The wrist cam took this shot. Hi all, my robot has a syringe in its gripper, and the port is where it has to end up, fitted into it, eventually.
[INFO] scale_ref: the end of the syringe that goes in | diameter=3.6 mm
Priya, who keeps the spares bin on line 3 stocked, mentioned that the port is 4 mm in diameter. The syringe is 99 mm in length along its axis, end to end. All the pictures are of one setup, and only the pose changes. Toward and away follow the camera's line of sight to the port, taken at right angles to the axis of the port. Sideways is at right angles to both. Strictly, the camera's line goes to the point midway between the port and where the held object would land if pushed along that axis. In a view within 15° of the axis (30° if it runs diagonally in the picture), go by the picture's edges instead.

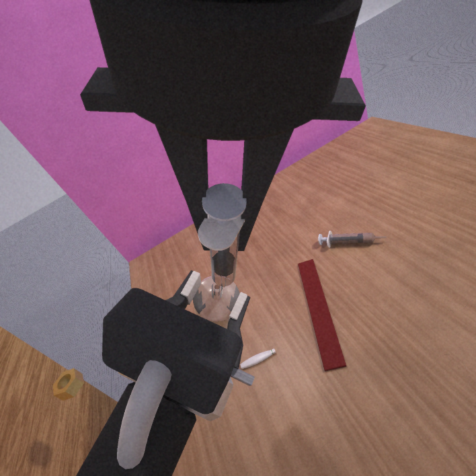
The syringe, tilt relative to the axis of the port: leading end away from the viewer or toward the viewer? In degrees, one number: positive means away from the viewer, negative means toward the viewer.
+0.1
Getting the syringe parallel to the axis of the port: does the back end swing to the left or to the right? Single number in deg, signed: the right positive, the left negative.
+1.7
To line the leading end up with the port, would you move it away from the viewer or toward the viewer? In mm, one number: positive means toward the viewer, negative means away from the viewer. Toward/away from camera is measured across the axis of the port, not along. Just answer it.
-1.6
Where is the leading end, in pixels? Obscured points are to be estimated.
(223, 285)
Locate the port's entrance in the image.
(217, 286)
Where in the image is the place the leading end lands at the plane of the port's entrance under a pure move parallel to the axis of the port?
(223, 289)

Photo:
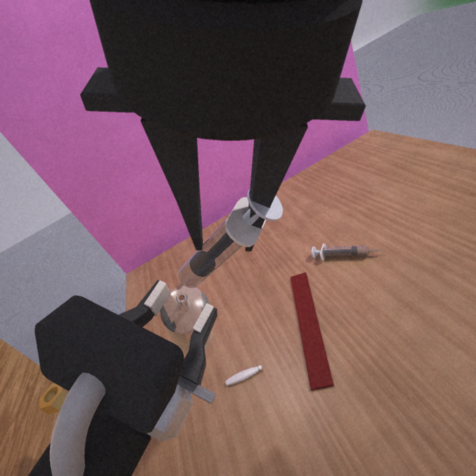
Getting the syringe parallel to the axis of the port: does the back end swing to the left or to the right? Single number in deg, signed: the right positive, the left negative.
-28.6
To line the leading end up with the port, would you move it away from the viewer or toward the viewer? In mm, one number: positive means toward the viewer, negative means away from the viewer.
+2.4
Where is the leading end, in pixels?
(178, 287)
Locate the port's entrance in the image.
(181, 297)
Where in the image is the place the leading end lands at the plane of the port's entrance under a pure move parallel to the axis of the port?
(180, 294)

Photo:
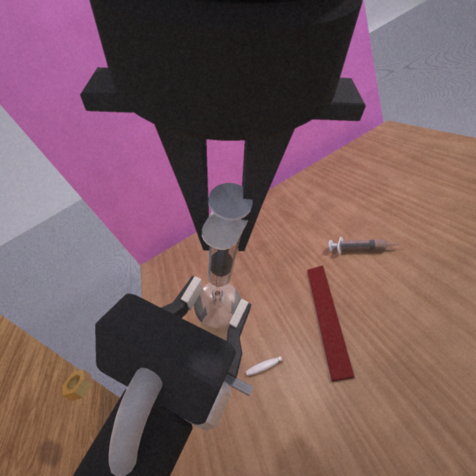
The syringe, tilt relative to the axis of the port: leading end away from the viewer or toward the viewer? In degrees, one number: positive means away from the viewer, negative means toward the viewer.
+0.5
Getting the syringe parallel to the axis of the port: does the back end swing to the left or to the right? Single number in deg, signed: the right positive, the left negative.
-4.2
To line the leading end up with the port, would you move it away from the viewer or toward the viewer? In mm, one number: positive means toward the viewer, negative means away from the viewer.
+2.6
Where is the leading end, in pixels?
(217, 285)
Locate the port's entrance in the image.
(217, 293)
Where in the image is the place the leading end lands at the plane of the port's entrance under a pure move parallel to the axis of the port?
(218, 289)

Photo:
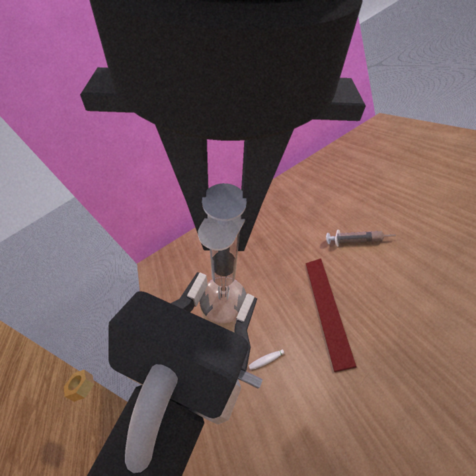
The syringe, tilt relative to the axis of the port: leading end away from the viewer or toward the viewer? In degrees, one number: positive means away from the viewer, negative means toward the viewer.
0.0
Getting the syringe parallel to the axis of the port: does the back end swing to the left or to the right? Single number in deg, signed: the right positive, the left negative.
0.0
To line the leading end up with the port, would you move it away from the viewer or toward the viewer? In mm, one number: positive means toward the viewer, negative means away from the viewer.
0.0
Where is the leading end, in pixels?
(223, 285)
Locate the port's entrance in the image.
(223, 288)
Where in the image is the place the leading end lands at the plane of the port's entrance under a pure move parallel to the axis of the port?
(223, 288)

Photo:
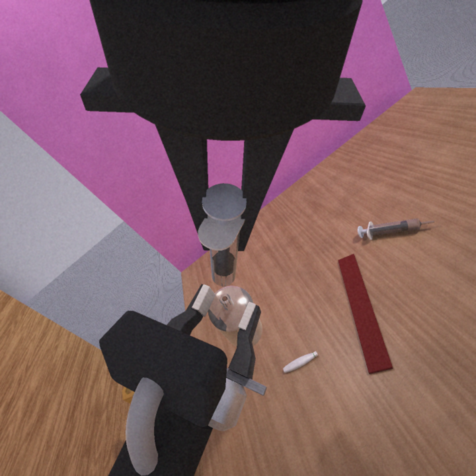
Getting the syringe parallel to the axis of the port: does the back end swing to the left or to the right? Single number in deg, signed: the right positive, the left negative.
-10.2
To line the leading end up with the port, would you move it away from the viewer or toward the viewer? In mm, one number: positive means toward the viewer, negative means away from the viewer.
+2.2
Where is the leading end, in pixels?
(223, 285)
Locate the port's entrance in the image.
(224, 298)
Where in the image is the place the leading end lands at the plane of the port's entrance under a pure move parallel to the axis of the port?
(228, 293)

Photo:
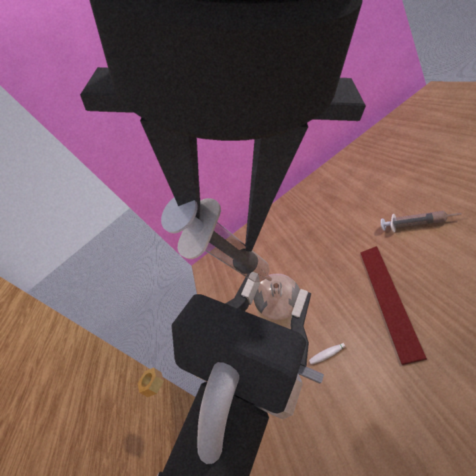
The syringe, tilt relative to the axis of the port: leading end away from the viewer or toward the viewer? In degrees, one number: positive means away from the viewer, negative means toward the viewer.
+0.5
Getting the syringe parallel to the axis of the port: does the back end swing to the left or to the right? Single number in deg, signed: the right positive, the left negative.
+21.0
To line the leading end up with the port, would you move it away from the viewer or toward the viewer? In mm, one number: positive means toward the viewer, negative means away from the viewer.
0.0
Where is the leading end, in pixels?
(270, 279)
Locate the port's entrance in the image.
(276, 285)
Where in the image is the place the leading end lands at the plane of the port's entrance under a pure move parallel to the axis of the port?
(271, 286)
